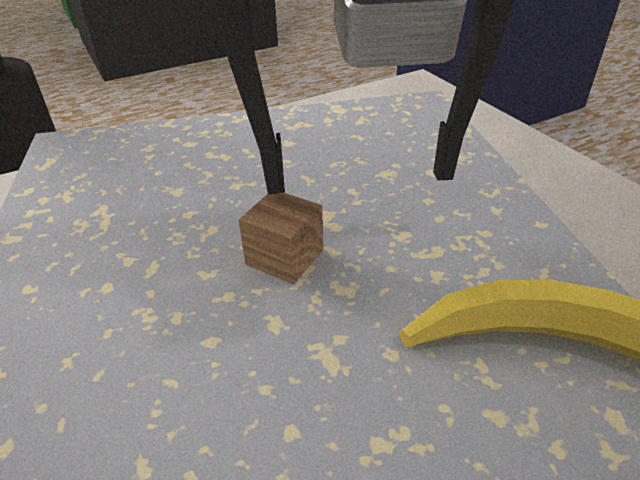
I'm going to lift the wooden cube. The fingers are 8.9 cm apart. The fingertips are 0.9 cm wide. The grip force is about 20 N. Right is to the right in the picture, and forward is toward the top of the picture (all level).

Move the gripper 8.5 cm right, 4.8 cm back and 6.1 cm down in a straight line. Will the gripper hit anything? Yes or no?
Yes
